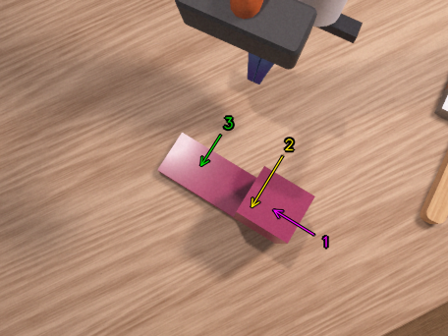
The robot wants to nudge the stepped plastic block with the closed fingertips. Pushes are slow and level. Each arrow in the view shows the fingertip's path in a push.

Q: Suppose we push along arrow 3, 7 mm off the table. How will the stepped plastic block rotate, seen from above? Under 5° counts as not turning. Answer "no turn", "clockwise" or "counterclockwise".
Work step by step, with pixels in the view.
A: The push goes from (220, 135) to (201, 165).
In the view, it goes mostly down.
The center of mass is at (255, 200).
The push's line passes left of the center of mass.
Pushing down, left of the center of mass, turns it counterclockwise.
Answer: counterclockwise
